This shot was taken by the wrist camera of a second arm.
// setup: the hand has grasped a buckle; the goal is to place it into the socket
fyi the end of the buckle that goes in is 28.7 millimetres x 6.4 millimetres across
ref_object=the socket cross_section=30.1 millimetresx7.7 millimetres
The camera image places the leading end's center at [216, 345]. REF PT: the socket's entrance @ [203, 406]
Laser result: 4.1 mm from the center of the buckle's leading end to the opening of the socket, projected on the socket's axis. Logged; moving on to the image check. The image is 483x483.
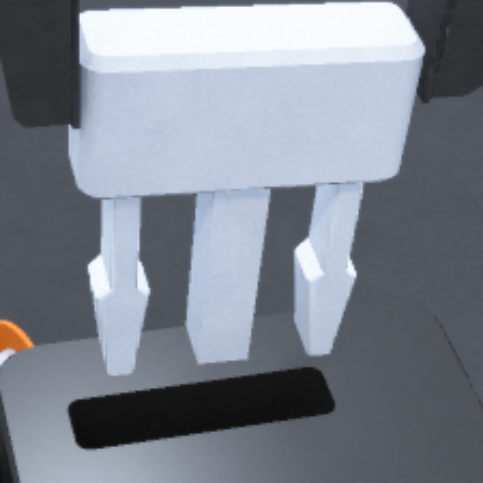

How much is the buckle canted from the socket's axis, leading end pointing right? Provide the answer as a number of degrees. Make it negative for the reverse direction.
-1
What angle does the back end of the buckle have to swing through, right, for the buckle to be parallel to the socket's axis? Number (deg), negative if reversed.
-1
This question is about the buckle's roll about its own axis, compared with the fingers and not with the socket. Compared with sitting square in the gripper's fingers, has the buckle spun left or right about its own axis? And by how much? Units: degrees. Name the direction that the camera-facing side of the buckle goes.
0 deg
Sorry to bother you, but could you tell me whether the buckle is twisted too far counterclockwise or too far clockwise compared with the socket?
Clockwise
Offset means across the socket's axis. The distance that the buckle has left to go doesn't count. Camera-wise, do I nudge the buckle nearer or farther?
nearer
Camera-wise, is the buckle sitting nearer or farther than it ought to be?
farther
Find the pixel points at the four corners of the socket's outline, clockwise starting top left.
[65, 401], [319, 365], [339, 412], [78, 451]
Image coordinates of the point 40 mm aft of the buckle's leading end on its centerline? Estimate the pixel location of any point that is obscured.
[251, 28]
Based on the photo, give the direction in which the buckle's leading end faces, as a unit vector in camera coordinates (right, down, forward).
[-0.12, 0.65, 0.75]
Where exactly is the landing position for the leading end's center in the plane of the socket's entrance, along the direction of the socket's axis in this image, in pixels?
[214, 370]
